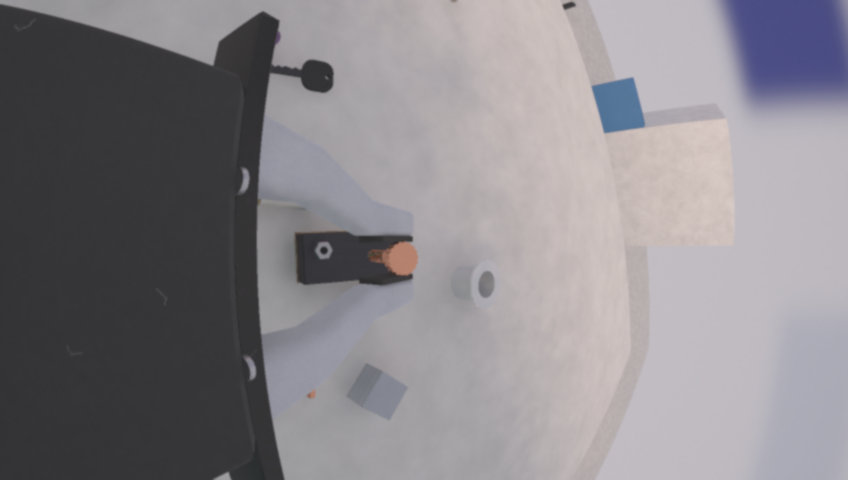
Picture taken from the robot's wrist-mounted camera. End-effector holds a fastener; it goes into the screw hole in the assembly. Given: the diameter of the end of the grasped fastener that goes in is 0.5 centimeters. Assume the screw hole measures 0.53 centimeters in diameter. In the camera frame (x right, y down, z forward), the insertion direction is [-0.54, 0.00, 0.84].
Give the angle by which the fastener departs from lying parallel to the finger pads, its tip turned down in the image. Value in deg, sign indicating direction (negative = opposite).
0
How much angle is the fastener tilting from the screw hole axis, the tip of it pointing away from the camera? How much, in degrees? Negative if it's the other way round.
0
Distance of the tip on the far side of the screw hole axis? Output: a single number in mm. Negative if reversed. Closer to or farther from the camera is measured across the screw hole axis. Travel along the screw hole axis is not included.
0.0
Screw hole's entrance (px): (324, 250)
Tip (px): (373, 255)
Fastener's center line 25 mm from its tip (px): (402, 258)
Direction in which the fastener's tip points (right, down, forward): [-0.53, 0.00, 0.85]
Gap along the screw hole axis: 75.6 mm
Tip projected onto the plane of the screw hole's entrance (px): (324, 250)
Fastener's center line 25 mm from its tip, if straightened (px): (402, 258)
